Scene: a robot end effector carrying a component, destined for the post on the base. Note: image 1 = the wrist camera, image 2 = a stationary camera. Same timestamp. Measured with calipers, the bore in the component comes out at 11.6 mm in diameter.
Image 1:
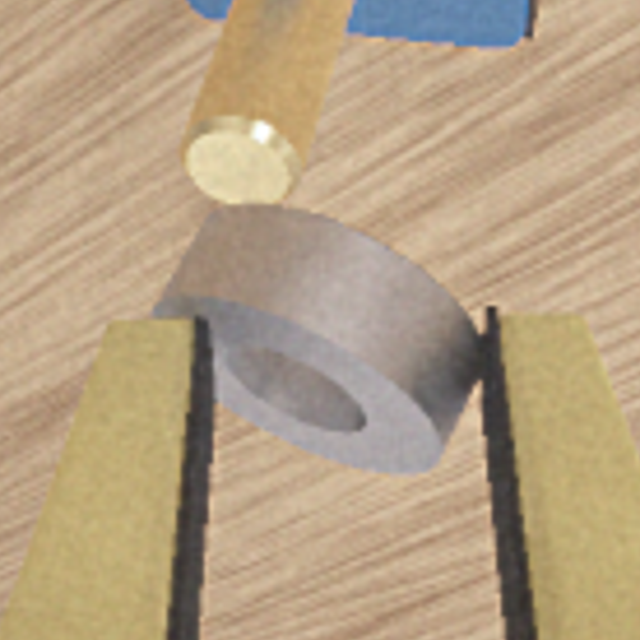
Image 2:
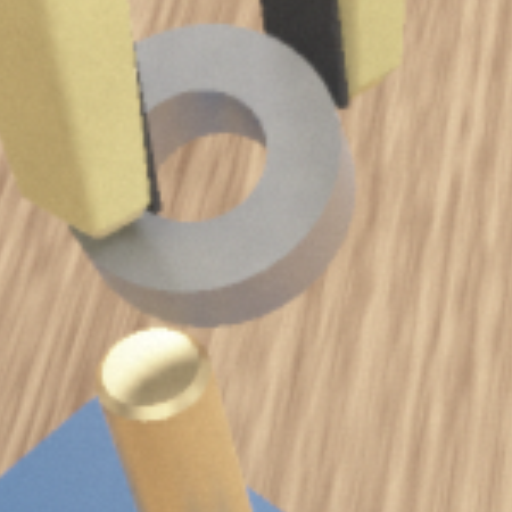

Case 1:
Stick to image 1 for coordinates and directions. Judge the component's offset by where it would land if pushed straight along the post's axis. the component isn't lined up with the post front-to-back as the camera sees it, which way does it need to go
back, away from the camera
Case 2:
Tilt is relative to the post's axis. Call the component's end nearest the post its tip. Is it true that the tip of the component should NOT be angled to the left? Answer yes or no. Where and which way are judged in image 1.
no
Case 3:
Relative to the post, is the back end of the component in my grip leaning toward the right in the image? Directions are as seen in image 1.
No
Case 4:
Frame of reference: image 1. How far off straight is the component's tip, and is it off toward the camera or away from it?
16°, toward the camera
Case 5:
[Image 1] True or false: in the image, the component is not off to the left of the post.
True
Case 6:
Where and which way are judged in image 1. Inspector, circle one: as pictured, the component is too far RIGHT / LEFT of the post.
Right
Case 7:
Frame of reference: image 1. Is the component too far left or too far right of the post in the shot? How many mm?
Right, 10.5 mm
